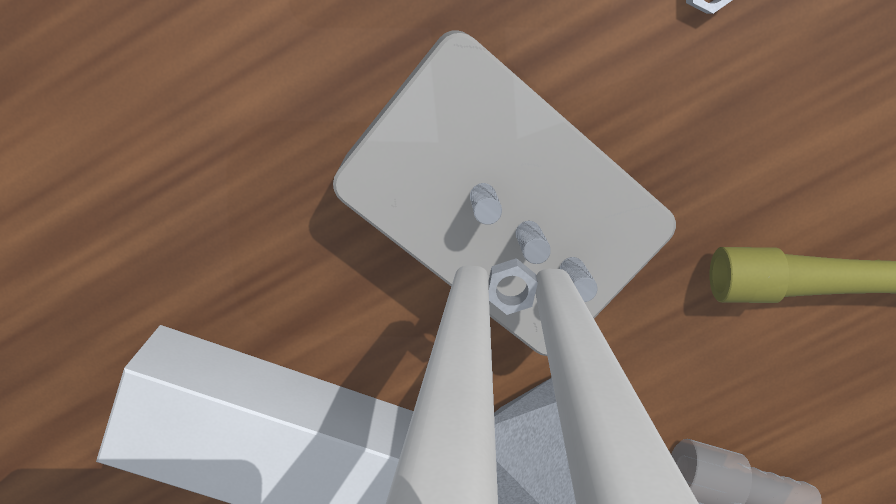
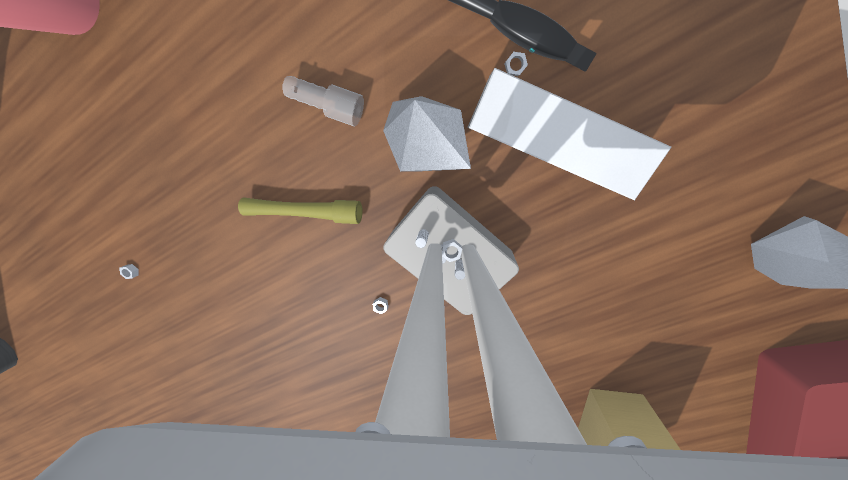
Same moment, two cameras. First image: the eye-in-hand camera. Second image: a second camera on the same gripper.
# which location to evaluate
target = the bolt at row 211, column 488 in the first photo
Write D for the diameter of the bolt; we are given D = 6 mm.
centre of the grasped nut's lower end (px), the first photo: x=511, y=281
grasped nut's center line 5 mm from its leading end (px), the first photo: x=512, y=290
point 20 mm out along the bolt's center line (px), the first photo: x=497, y=239
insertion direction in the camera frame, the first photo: [-0.03, -0.32, 0.95]
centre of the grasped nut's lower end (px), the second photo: x=451, y=248
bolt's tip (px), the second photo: x=460, y=275
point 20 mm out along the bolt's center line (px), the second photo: x=460, y=294
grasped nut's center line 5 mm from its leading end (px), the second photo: x=451, y=252
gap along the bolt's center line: 0.5 mm
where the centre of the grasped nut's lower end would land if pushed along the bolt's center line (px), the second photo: x=451, y=248
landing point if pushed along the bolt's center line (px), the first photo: x=510, y=280
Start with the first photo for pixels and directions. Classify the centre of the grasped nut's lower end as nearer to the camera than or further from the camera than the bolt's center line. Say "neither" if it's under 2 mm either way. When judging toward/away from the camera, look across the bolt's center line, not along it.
further
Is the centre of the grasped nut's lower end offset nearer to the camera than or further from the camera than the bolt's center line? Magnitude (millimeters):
further, 16.2 mm
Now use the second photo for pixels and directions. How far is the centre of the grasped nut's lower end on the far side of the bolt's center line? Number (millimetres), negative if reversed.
-15.5
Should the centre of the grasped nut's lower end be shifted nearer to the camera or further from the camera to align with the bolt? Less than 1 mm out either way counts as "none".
further
